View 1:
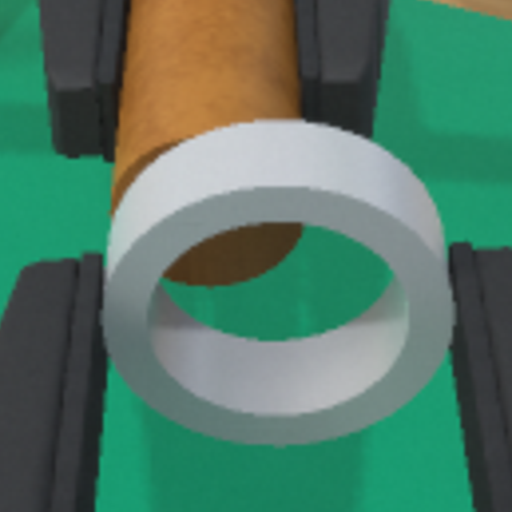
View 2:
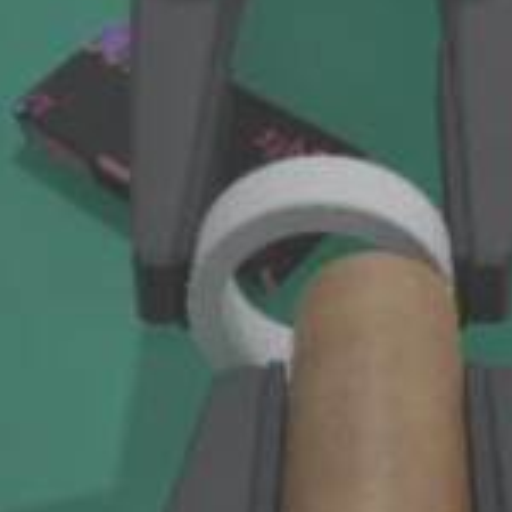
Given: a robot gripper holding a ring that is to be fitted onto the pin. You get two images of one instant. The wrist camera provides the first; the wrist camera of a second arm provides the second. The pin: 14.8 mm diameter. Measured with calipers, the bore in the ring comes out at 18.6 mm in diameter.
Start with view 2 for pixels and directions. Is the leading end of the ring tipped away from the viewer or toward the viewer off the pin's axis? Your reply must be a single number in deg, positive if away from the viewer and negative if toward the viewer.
0

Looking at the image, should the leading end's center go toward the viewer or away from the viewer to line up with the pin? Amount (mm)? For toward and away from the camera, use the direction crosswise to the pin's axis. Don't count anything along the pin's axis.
1.6 mm toward

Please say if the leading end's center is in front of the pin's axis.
No

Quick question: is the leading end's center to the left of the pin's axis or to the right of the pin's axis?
Left

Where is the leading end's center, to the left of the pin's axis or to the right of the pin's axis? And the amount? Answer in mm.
5.0 mm left
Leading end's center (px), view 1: [276, 250]
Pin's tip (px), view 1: [208, 213]
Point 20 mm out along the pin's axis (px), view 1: [202, 428]
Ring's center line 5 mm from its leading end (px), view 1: [277, 299]
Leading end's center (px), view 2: [321, 311]
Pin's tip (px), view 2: [375, 317]
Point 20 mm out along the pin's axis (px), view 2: [375, 185]
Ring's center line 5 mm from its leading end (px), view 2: [323, 275]
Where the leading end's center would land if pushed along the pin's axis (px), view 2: [320, 329]
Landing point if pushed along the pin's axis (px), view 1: [275, 226]
